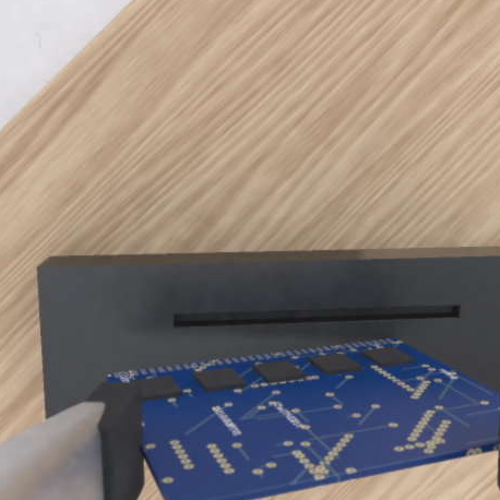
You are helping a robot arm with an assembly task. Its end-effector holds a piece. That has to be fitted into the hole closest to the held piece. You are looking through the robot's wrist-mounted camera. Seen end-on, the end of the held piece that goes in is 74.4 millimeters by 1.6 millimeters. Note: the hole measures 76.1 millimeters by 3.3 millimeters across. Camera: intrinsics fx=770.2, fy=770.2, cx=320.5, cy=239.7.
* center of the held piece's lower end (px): (261, 357)
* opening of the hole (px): (319, 316)
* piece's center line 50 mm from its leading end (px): (347, 430)
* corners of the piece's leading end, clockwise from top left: (113, 372), (388, 338), (388, 343), (113, 379)
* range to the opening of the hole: 20.5 cm
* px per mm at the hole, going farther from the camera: 3.6
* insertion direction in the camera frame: [-0.13, -0.15, 0.98]
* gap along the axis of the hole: 12.1 mm
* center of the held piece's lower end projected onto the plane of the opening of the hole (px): (258, 343)
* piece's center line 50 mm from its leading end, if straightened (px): (276, 439)
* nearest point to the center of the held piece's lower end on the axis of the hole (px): (326, 328)

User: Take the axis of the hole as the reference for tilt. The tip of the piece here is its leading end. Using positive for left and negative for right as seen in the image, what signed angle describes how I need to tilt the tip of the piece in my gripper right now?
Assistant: -15°

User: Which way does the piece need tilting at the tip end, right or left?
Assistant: Right

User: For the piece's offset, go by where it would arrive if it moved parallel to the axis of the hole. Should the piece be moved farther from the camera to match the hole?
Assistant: No

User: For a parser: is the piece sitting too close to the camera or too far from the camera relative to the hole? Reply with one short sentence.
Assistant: It is too far from the camera.

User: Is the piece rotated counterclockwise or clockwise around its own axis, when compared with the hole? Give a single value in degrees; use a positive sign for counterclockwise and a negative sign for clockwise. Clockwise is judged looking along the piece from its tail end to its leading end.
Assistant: 0
